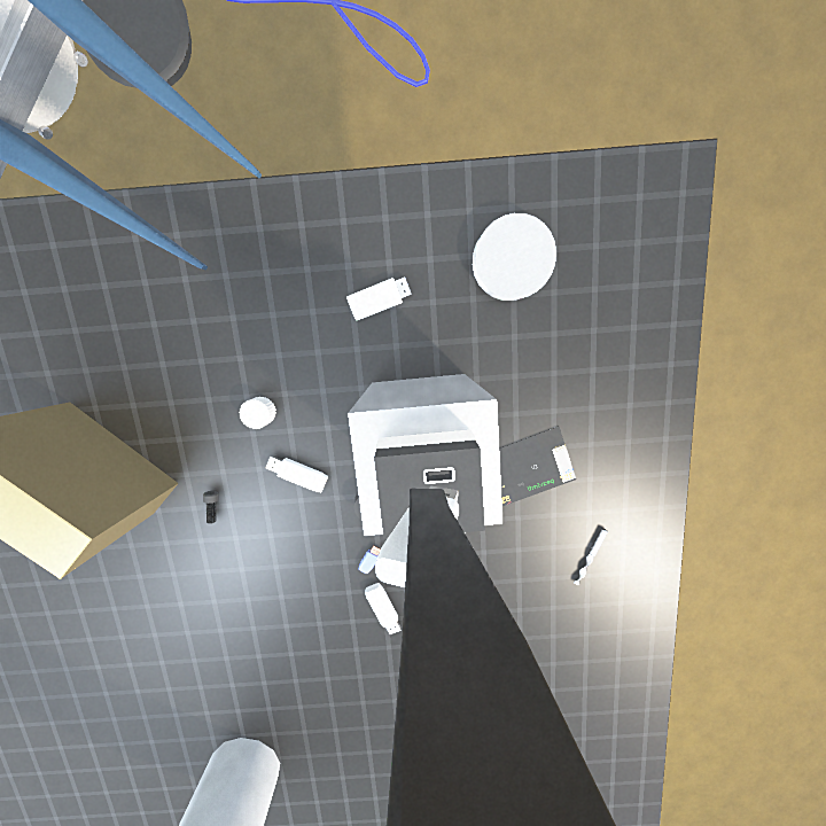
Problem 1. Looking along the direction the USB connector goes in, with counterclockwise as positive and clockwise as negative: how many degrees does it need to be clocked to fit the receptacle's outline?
7°
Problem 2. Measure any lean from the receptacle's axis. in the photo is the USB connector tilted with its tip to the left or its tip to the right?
right
